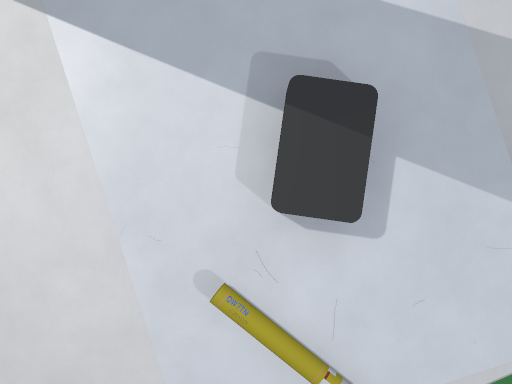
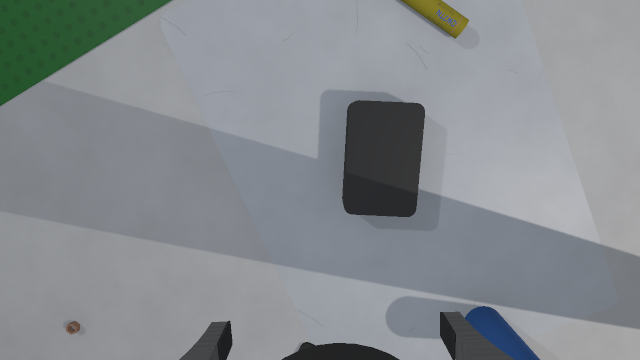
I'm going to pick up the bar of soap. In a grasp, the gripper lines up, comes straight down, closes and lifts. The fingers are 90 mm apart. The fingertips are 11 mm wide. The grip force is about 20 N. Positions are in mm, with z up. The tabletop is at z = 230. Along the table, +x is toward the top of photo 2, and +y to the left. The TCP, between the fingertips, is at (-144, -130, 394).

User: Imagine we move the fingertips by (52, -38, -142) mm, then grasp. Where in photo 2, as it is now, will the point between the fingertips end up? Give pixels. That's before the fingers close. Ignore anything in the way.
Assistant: (378, 165)

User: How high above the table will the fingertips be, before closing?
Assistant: 22 mm

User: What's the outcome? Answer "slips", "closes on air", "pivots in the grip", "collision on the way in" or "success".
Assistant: success

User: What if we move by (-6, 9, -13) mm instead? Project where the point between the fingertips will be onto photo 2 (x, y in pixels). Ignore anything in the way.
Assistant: (315, 324)

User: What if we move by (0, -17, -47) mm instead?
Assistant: (362, 280)

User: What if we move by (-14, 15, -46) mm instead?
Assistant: (306, 305)
